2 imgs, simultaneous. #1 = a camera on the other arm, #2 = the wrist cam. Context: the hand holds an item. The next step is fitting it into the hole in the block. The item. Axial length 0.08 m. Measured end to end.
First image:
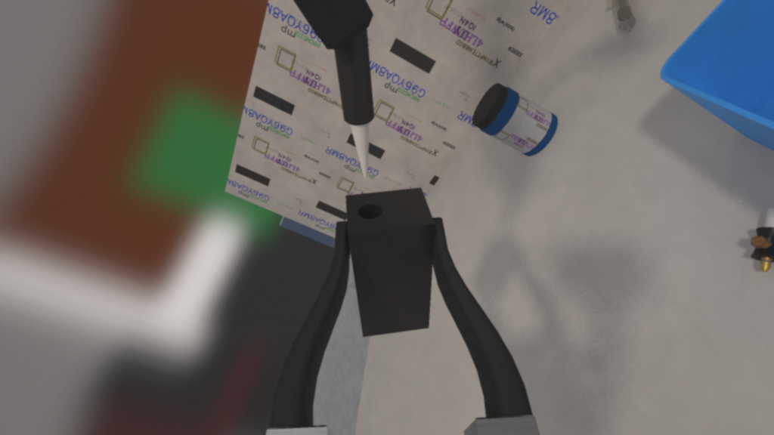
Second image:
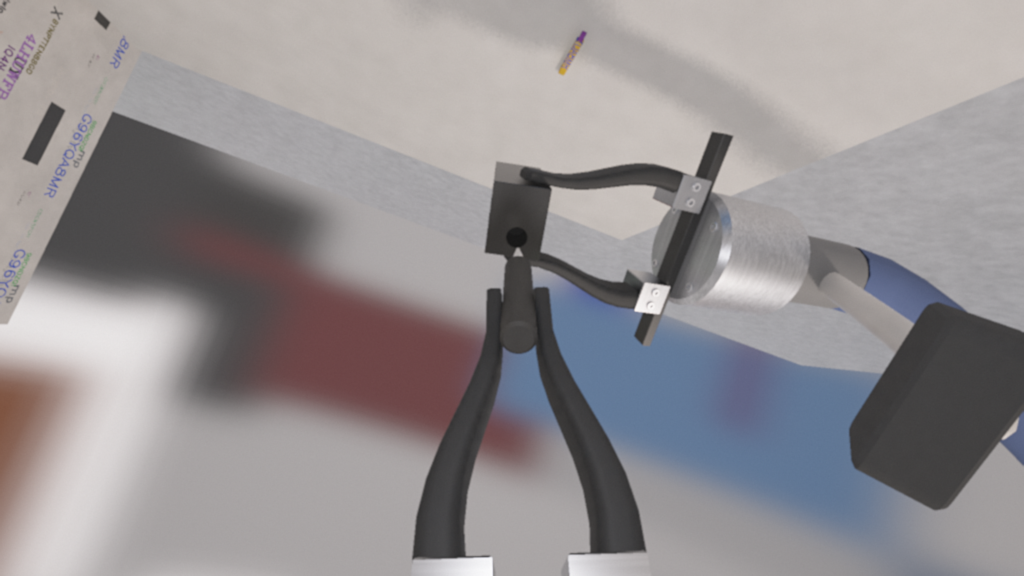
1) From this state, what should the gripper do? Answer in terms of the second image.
It's lined up and straight, so guide it straight in.
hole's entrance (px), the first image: (370, 211)
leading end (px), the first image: (365, 176)
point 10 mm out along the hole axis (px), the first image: (368, 191)
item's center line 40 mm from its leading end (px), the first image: (353, 68)
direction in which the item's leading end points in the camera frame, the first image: [0.06, 0.80, 0.60]
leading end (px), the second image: (517, 249)
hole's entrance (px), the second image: (516, 237)
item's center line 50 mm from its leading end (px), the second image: (518, 295)
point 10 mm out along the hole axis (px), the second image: (517, 243)
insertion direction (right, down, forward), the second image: [-0.02, -0.38, 0.92]
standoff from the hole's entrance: 17.3 mm
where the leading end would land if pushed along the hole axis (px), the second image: (516, 238)
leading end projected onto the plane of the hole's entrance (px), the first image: (369, 211)
